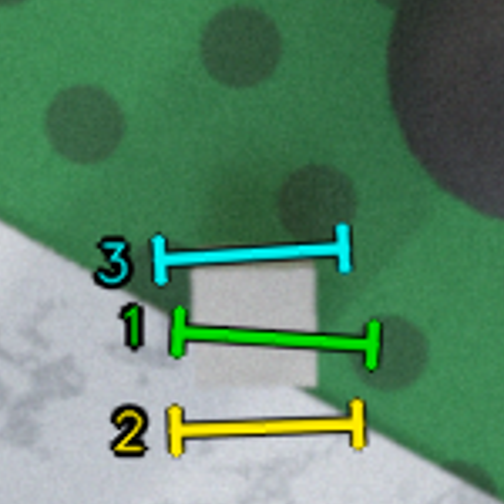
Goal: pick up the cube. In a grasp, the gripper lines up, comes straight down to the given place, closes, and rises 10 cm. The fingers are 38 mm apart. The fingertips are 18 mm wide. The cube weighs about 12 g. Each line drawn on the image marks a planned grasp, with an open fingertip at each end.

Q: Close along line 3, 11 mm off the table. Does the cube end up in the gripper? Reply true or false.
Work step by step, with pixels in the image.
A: Open fingertips: [159, 259] and [343, 248]
Way in: clear.
The fingers overlap it by 13 mm from their tips.
Width at the pads: 24 mm
Once gripped, the pads press on it head-on.
Weight: about 12 g
Center of mass: [254, 314], 10 mm horizontally from the middle of where it's gripped
The pads can hold that.
Answer: true
